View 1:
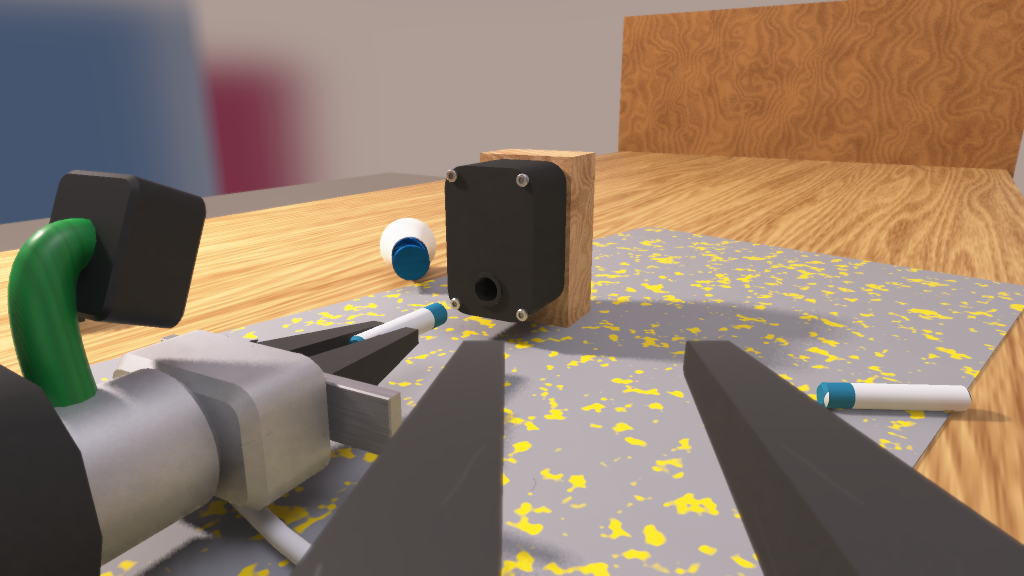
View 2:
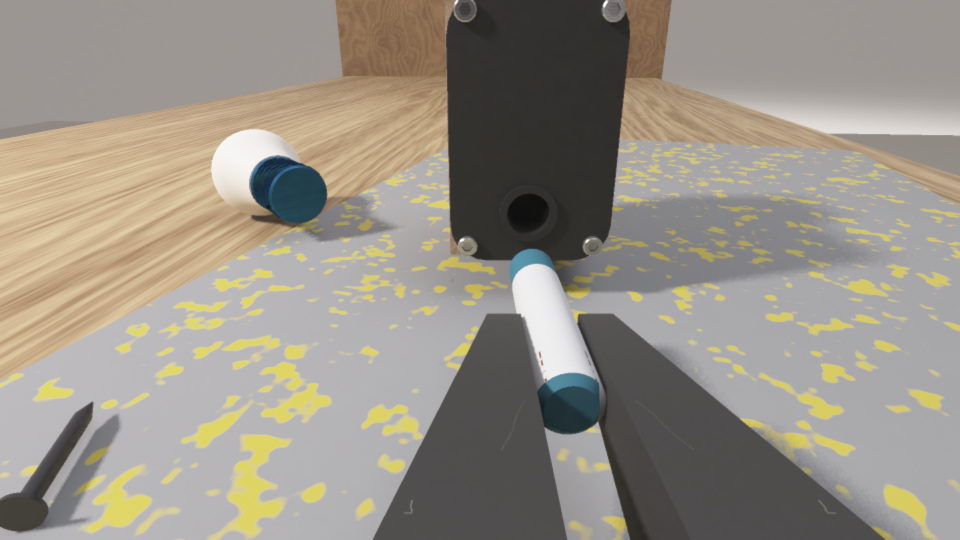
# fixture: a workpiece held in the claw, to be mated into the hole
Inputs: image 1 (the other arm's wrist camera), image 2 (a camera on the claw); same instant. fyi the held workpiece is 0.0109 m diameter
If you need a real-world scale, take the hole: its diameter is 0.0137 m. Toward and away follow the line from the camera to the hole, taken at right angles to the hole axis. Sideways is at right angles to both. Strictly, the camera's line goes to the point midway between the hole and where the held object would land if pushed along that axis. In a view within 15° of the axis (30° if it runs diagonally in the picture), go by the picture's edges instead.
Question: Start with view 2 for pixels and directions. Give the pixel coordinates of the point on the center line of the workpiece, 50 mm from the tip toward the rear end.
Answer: (561, 373)
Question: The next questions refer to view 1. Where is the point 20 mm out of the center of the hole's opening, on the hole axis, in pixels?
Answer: (465, 299)
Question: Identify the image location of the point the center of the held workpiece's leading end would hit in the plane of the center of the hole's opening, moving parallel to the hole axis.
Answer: (481, 292)
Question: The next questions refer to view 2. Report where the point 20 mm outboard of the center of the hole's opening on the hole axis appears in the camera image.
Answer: (534, 235)
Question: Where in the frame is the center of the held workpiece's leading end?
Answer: (530, 267)
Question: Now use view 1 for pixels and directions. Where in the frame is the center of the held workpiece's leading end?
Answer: (439, 313)
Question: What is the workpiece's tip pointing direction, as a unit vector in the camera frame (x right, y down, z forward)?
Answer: [0.46, -0.21, 0.86]
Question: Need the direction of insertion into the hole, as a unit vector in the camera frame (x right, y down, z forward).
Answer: [0.47, -0.25, 0.85]
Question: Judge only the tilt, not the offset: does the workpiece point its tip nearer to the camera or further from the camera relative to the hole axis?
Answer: further
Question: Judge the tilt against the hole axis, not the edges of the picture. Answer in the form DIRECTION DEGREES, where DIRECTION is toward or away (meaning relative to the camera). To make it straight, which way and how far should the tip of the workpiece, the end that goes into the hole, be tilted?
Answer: toward 1.9
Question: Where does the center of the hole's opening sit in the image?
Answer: (485, 289)
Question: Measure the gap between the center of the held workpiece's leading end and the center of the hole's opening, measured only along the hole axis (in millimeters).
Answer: 39.5 mm
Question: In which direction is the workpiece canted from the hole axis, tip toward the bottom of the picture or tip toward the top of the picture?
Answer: down
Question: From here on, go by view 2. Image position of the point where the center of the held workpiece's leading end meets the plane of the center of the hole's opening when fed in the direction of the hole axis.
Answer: (519, 219)
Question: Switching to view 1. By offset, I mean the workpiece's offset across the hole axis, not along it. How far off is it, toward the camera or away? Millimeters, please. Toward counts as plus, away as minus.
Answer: -3.2 mm
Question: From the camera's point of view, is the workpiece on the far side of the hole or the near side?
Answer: The far side
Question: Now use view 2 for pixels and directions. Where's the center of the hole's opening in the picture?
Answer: (528, 214)
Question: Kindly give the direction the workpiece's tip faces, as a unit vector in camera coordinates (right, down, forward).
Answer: [-0.01, -0.35, 0.94]
